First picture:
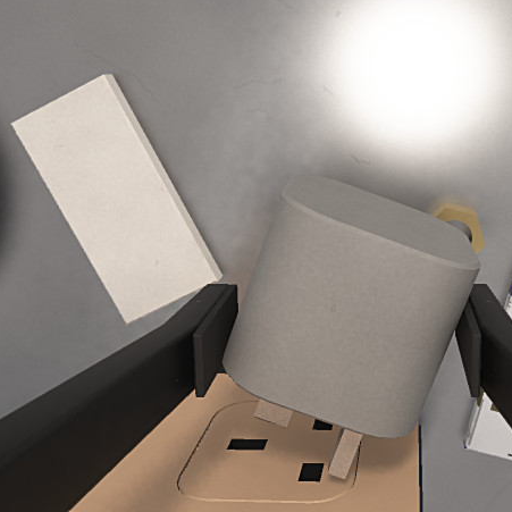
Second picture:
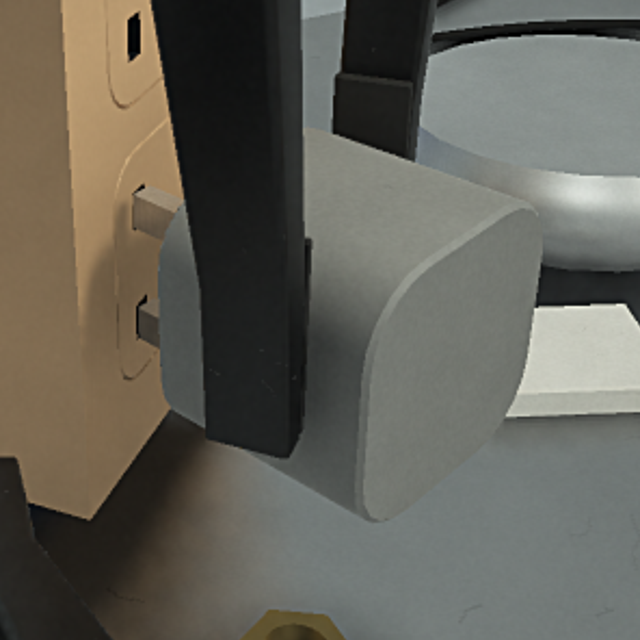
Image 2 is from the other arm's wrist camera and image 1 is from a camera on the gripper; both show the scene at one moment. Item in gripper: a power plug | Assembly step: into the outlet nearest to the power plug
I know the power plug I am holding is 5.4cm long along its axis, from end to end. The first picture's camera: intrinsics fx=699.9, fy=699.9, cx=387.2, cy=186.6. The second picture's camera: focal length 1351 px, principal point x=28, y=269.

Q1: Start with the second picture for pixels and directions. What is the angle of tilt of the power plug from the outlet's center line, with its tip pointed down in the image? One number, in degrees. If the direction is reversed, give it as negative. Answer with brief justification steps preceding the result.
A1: Tip at x=180, y=241
50 mm back along its center line: x=429, y=354
If it were straight, that would be at x=478, y=296
The difference has a component of 64.5 px down in the image
At about 6.59 px/mm, that's 64.5 / 6.59 = 9.8 mm
Its rear end leans asin(9.8 / 50) = 11° that way, so its tip points up in the image
Answer: -11
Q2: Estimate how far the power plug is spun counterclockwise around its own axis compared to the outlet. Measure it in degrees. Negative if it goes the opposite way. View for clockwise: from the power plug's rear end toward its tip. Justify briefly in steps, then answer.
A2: Across its tip, its midline runs from x=179, y=168 to x=182, y=309
Matched to the outlet, that would run from x=181, y=166 to x=180, y=310
So it's rolled about 2° counterclockwise
Answer: 2
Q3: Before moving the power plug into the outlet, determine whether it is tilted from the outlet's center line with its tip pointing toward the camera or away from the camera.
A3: Away
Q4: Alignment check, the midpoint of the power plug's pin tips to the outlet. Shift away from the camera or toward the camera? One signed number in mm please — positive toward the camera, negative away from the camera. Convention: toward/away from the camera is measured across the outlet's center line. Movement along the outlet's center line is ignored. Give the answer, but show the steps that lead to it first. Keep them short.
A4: The second picture: tip at x=180, y=241, outlet at x=161, y=239
The first picture: tip at x=301, y=429, outlet at x=278, y=445
Let g be the gap along the axis, d the offset away from the second picture's camera, and s the offset downward in the second picture
s ≈ -0.3 mm
In the second picture it looks 3.3 mm out along the axis: 0.94 g + 0.35 d = 3.3
In the first picture it looks 5.4 mm across the axis (right is positive): -0.74 d + 0.67 s = 5.4
Solving: g = 6.3 mm, d = -7.6 mm
Answer: -7.6
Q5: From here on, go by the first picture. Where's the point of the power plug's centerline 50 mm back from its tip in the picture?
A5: x=376, y=232
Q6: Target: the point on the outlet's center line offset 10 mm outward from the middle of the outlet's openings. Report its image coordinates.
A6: x=277, y=406
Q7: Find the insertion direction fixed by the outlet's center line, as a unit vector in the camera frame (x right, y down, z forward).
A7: [0.00, 0.99, 0.17]
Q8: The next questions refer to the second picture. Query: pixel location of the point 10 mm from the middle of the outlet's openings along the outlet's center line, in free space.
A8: x=214, y=248
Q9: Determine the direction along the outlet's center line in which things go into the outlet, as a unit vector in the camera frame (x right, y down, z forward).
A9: [-0.88, -0.18, 0.44]
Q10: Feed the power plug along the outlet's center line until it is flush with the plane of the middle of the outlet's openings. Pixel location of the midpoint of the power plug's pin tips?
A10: x=147, y=234
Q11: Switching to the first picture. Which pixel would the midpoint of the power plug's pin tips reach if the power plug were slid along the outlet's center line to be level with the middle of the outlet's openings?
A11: x=302, y=454
